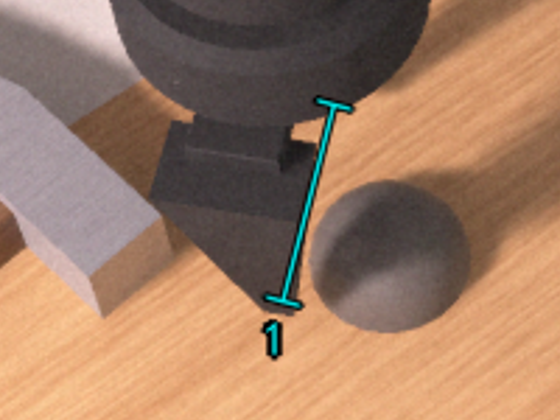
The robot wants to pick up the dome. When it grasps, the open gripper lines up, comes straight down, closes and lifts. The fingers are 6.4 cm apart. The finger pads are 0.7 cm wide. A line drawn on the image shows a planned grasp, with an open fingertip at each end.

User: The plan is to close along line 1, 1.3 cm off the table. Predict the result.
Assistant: The fingers miss it, and close on air.
